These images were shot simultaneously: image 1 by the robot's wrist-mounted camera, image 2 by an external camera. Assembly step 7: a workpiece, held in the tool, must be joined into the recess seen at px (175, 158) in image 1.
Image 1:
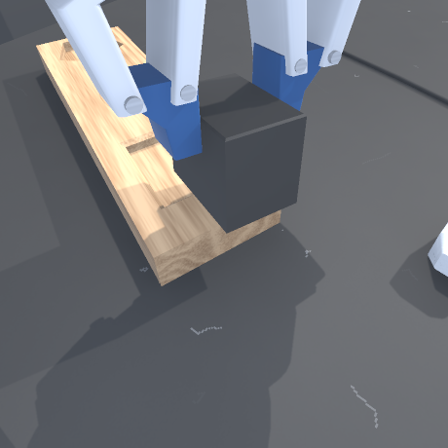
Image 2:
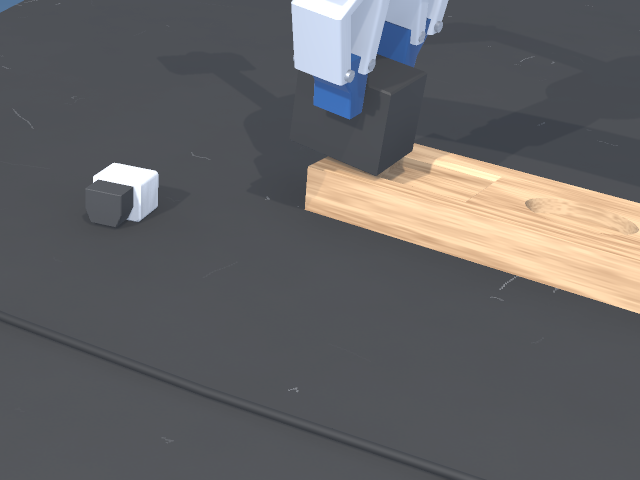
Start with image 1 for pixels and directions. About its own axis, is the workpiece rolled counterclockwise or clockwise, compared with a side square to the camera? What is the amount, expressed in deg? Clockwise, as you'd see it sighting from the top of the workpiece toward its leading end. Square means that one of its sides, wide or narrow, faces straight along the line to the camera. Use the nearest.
counterclockwise, 31°

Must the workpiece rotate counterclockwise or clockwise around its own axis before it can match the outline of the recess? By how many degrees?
0°

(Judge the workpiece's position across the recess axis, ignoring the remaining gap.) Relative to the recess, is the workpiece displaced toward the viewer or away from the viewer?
Toward the viewer

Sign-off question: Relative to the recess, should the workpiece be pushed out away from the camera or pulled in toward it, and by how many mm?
Out away from the camera, 26.4 mm

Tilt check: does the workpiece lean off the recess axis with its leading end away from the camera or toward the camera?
toward

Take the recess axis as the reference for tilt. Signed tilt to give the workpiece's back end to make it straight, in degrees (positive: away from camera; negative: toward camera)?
-8°

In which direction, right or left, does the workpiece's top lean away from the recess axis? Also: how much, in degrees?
right, 2°

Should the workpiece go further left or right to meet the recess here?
left

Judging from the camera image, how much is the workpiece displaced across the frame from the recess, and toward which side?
21.5 mm toward the right
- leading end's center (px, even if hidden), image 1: (231,187)
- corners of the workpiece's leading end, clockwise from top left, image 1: (176,172), (235,152), (293,203), (227,233)
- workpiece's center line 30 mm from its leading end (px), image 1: (231,116)
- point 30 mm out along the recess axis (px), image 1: (166,99)
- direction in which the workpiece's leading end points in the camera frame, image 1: [0.00, 0.82, 0.57]
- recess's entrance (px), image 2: (431,174)
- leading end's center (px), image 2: (351,146)
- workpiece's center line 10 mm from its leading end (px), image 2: (354,124)
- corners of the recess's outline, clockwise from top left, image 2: (365,171), (401,151), (495,176), (463,199)
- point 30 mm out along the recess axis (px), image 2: (439,102)
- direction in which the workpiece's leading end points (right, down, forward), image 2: [-0.13, 0.84, 0.53]
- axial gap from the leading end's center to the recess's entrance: 5.8 mm
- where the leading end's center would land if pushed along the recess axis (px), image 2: (349,159)
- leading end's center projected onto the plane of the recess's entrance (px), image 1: (232,197)

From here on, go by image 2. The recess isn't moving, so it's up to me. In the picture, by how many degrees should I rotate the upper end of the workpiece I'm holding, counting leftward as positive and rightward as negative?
4°
